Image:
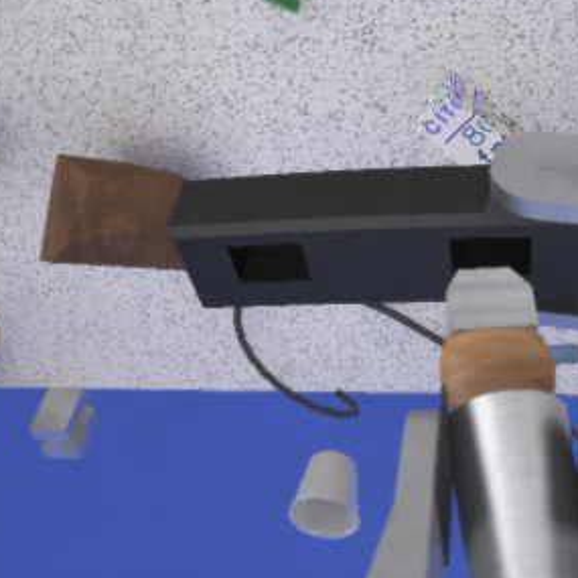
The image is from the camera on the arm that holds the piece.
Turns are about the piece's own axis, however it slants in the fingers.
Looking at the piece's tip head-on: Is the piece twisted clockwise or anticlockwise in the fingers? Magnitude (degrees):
Anticlockwise, 8°
